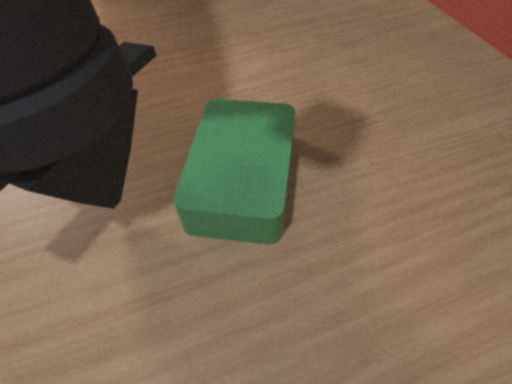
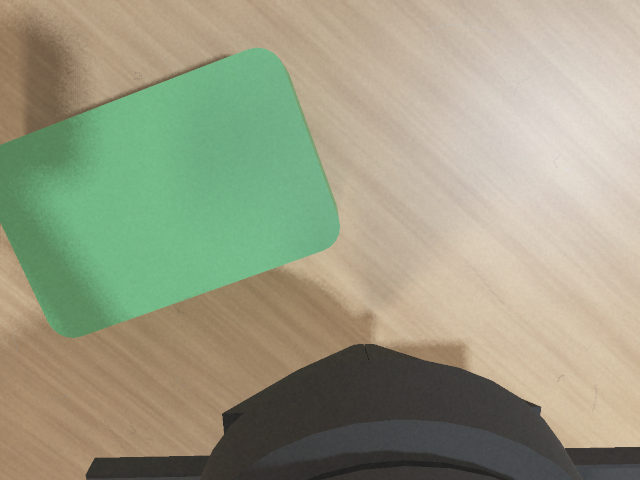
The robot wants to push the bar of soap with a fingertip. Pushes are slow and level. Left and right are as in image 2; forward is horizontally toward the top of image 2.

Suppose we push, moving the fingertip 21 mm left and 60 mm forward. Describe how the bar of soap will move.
It slides, and turns counterclockwise by about 30° (seen from above).

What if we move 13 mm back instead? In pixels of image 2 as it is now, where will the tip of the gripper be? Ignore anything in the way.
(363, 402)

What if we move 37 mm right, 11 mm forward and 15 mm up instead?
(508, 345)

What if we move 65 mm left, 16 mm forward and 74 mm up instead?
(3, 449)
